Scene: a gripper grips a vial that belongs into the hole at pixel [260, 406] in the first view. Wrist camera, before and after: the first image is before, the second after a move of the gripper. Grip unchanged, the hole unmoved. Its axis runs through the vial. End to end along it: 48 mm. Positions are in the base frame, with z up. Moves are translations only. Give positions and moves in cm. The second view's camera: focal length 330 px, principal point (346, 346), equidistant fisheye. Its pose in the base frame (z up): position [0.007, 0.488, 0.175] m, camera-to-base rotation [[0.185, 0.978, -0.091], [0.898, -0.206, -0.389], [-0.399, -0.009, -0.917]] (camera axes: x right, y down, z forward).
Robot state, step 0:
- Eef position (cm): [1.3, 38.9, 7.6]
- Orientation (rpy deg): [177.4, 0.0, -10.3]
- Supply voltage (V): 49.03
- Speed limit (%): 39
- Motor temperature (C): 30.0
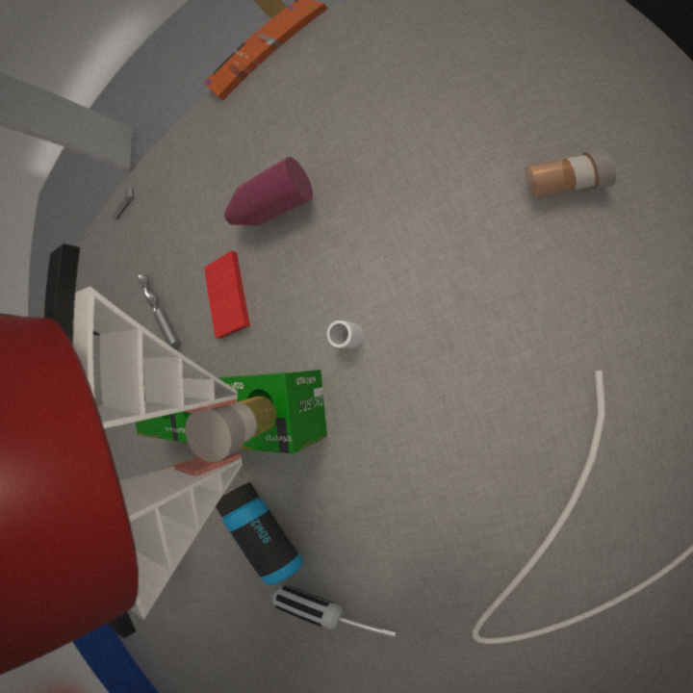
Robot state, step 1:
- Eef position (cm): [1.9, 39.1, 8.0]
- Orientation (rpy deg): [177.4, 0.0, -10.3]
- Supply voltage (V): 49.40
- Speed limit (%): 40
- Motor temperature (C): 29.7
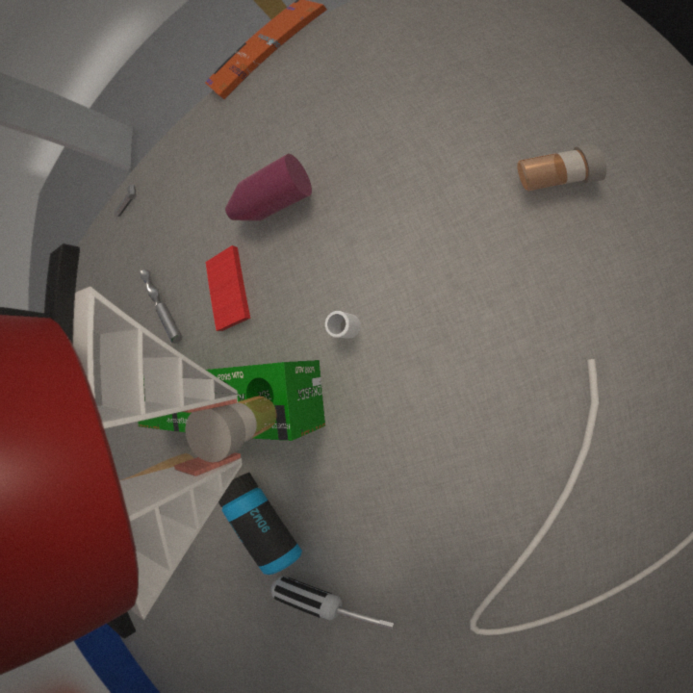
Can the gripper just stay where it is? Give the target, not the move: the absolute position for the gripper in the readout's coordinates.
[1.9, 39.1, 8.0]

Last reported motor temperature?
29.7 C

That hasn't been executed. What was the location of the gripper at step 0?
[1.3, 38.9, 7.6]
